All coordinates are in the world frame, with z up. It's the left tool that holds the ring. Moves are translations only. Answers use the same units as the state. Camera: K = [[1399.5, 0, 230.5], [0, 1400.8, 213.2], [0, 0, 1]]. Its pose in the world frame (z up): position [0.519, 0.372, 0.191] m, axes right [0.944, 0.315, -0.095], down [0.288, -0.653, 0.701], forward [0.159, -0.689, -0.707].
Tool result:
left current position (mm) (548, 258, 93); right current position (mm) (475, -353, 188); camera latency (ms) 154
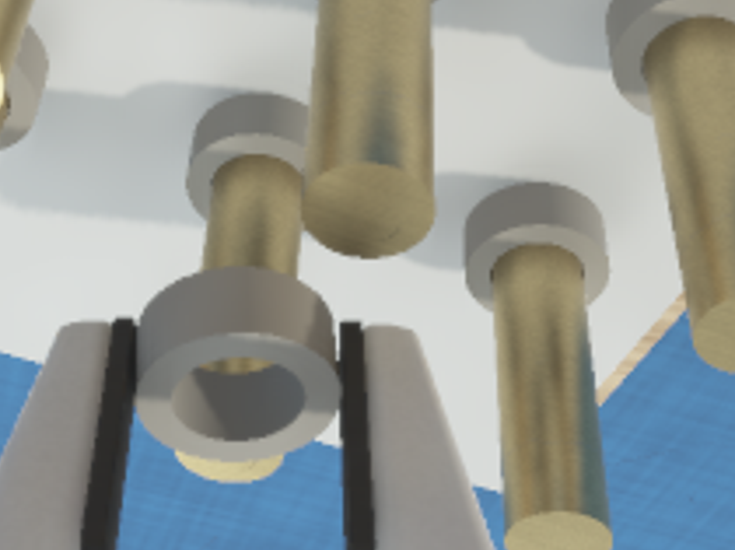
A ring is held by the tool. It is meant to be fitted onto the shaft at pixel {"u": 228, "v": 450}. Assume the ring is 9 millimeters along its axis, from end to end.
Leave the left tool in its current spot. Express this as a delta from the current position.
(0, 0, 0)
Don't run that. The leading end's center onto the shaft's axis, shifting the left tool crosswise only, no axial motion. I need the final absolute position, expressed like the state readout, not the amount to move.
(555, 234, 93)
